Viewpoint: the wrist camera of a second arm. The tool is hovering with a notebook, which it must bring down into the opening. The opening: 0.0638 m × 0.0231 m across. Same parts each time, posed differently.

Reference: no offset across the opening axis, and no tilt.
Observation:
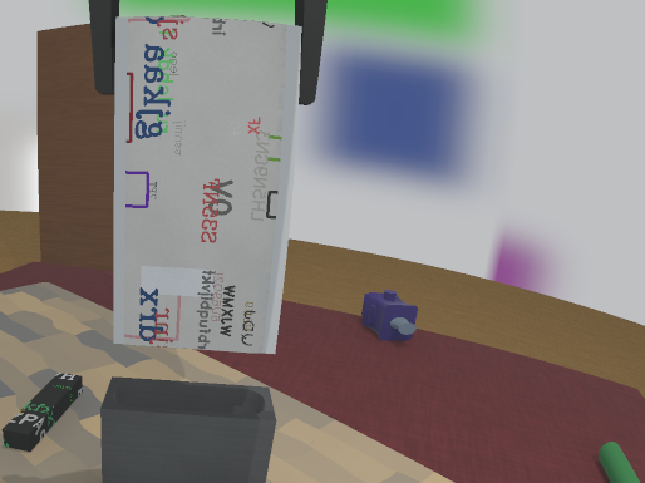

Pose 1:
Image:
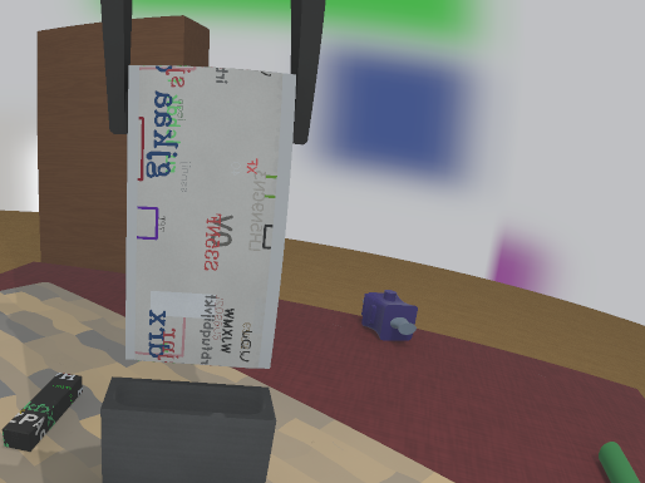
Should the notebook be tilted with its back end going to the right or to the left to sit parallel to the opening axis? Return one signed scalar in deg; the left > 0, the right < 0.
0.0

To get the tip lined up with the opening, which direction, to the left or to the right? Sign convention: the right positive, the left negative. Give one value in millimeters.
-1.8

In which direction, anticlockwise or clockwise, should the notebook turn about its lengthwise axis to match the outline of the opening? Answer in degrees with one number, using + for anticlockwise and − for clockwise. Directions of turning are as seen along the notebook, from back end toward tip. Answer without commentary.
0.0

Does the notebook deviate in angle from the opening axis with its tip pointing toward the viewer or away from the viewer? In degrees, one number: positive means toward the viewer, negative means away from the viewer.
0.0

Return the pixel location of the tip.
(196, 354)

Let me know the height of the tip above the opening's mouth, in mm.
11.3 mm

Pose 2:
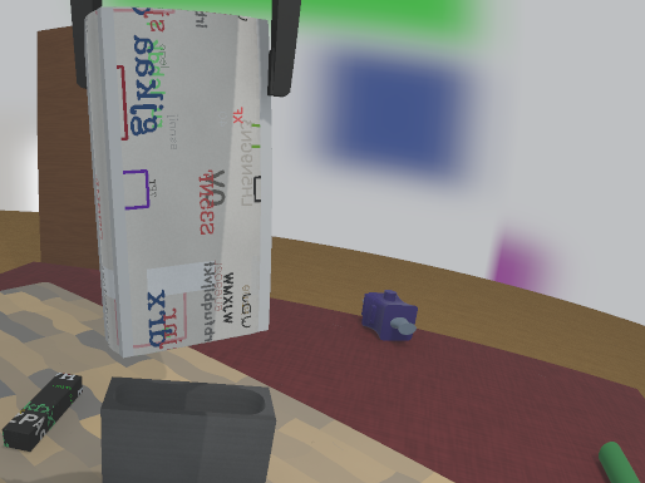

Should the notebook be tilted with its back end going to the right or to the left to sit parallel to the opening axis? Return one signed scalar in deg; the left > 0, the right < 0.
-3.9

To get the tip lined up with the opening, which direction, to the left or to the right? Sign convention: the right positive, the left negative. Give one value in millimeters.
2.5

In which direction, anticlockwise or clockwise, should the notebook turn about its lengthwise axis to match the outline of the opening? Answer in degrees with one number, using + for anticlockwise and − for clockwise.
-27.8

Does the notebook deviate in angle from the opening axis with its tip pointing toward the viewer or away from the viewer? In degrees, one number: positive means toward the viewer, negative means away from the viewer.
0.1

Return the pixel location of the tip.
(187, 334)

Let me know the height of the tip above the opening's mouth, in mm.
28.8 mm

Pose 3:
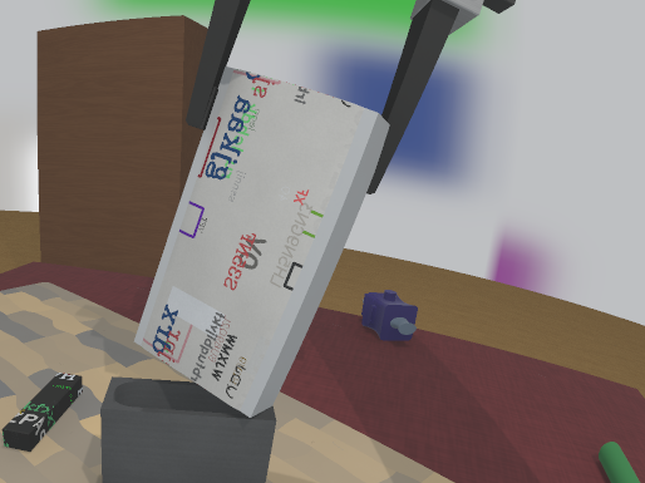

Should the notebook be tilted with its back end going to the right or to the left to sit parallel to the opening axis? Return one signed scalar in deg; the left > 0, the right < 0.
15.8

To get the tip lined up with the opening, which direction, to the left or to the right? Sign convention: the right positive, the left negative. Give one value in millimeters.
-4.1

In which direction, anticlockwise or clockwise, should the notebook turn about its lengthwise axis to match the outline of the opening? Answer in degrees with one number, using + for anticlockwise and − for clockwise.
34.2

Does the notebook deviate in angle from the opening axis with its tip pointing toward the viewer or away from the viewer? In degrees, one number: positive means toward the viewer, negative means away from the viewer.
0.0

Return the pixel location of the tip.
(201, 372)

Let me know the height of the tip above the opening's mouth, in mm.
8.9 mm

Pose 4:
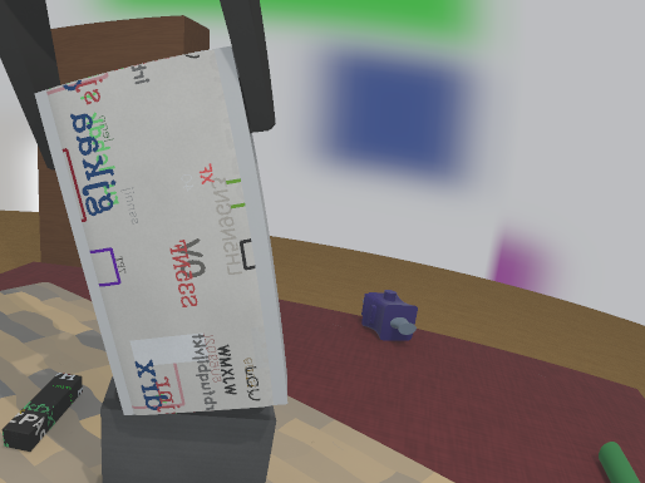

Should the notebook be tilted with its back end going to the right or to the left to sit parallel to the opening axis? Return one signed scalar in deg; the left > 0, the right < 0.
-13.6

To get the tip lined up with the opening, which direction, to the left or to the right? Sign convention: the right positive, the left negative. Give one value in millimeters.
-6.3

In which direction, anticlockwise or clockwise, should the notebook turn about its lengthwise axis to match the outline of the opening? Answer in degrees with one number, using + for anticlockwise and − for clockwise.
7.2

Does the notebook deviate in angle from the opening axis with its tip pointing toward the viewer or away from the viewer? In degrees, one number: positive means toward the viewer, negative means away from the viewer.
-3.6

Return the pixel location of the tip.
(205, 395)

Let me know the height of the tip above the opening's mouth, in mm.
9.6 mm

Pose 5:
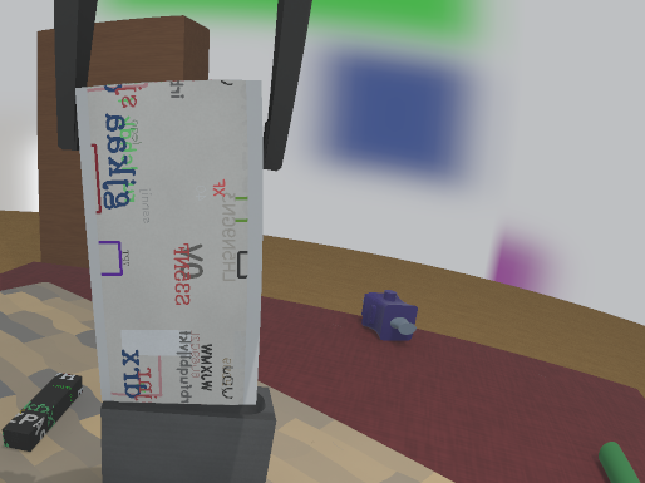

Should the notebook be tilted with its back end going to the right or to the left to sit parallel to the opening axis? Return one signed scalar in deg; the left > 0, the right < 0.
-4.0

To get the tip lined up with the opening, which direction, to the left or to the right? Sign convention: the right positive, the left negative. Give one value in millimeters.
4.6

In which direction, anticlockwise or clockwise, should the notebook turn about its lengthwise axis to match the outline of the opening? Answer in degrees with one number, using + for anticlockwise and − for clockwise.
2.2

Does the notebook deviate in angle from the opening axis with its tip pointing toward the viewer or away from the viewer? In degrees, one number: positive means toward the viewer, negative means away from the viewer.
-1.1

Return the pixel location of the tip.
(178, 390)

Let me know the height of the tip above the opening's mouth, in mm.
3.4 mm

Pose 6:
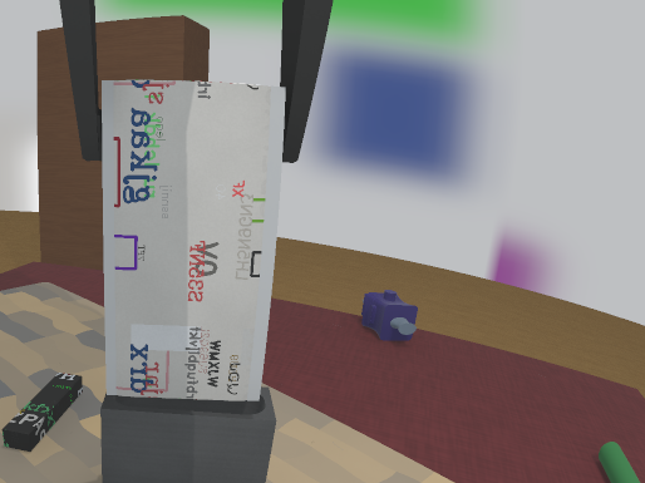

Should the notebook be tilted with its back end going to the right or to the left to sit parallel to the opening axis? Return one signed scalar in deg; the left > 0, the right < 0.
-0.6

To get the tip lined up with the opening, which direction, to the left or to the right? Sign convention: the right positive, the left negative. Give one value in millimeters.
3.6

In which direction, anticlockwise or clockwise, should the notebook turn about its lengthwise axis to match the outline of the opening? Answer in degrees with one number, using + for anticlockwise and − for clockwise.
-2.3

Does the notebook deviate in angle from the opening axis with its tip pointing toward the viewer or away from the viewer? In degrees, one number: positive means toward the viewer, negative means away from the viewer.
-0.9

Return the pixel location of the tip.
(181, 386)

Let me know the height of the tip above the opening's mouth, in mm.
3.8 mm

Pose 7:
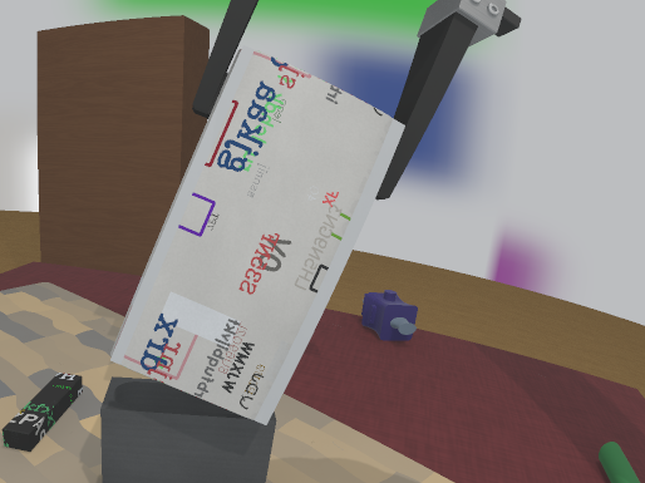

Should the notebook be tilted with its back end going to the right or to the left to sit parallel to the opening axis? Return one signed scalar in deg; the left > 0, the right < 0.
20.0

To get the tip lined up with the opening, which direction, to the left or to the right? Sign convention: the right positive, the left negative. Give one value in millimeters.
0.8

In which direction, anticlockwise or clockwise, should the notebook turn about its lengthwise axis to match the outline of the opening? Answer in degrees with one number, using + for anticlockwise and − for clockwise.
0.0

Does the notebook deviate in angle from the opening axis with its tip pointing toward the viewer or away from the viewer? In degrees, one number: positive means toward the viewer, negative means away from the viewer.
9.2

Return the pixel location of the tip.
(188, 384)

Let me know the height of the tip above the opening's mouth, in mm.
14.7 mm
